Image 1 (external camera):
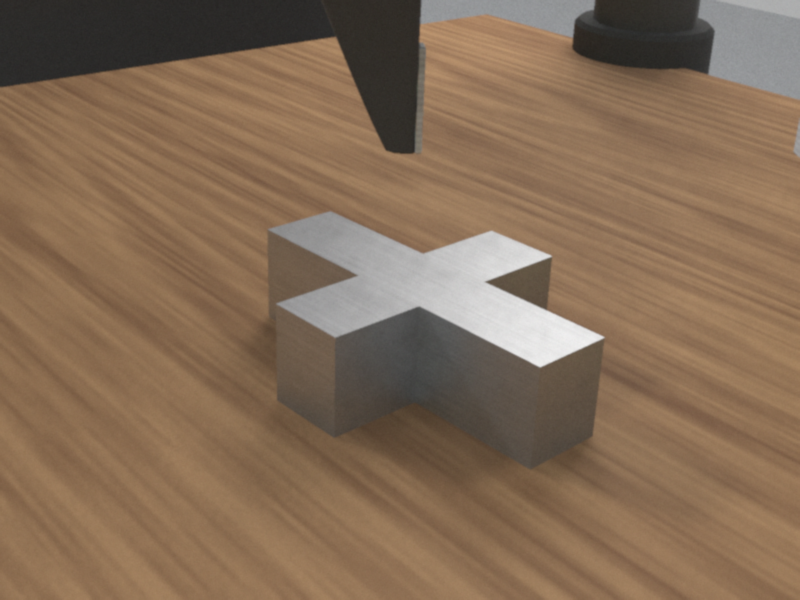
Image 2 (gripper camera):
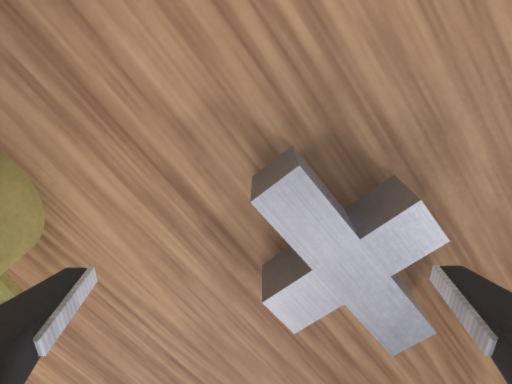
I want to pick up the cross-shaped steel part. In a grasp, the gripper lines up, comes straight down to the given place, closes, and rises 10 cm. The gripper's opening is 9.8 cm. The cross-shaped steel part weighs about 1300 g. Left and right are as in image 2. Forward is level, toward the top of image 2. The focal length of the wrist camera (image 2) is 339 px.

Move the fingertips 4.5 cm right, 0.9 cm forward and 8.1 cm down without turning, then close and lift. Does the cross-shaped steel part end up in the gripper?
No
